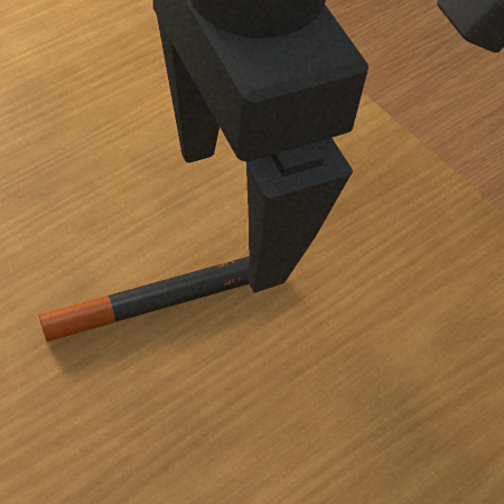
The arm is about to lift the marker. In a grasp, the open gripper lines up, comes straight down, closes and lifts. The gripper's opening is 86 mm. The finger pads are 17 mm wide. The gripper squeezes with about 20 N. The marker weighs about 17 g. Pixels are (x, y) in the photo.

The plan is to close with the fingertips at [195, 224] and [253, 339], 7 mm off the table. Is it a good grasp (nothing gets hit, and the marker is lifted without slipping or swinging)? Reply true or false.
true
